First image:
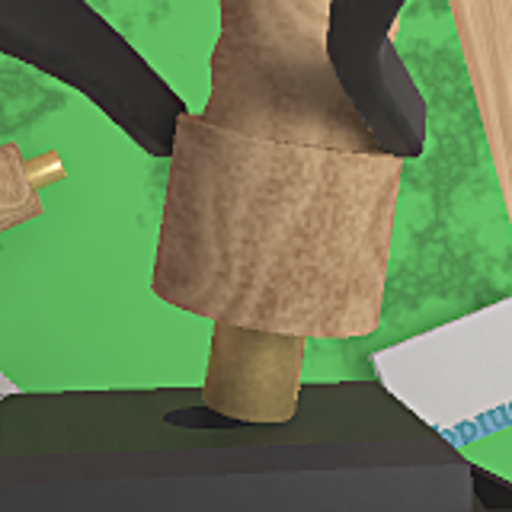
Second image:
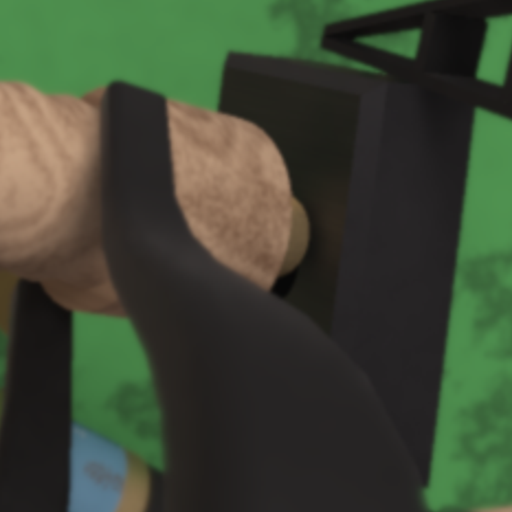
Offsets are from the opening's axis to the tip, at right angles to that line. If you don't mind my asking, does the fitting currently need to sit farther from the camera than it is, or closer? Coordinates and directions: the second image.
farther
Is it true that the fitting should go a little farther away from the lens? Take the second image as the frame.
Yes
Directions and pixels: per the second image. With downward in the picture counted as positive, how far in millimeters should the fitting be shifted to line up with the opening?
+3 mm
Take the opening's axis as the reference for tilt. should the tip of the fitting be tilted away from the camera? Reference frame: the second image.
no
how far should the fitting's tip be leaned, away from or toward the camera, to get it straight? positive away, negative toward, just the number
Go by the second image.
-7.1°
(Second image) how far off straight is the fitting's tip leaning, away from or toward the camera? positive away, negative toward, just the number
+7.1°
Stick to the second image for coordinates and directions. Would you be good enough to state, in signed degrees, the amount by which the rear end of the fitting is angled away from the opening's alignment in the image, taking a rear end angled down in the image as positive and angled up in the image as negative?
-7.3°
